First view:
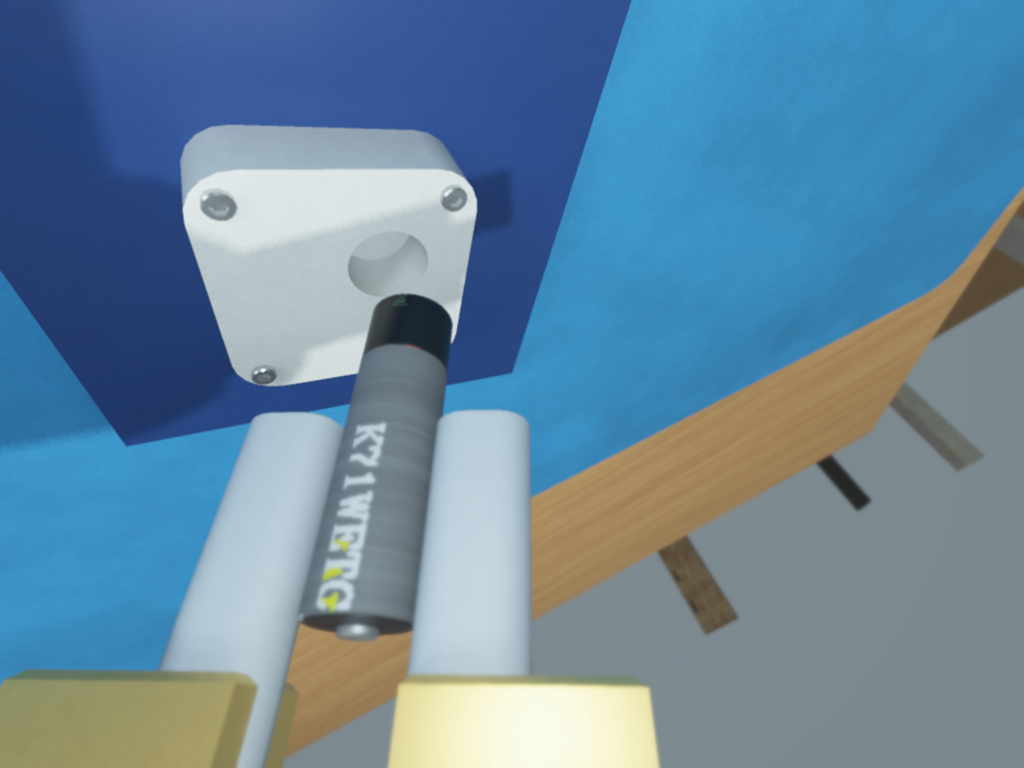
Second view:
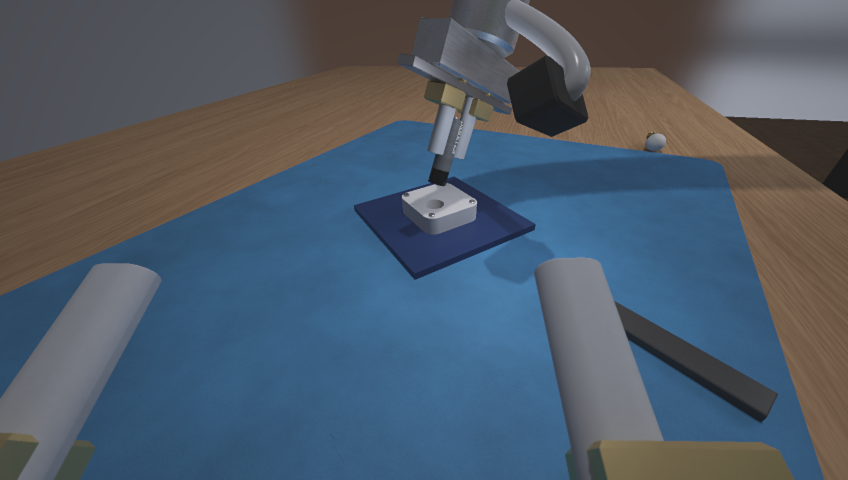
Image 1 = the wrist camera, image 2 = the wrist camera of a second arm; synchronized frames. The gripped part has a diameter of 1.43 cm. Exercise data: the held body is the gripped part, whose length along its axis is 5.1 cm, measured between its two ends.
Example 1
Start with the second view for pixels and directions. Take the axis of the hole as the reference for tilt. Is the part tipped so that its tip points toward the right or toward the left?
Its tip points toward the left.
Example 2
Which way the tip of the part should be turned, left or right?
It should be turned to the right.
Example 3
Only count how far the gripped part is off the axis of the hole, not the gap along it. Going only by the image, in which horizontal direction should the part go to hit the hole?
Leftward
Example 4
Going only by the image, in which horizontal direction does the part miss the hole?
Rightward
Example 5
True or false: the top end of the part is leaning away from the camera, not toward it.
True
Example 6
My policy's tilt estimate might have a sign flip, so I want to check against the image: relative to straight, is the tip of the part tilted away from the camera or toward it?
The tip is tilted toward the camera.
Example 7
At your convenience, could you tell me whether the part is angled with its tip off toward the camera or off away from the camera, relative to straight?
Toward
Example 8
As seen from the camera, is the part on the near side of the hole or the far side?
near
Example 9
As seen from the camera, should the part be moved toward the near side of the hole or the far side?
far
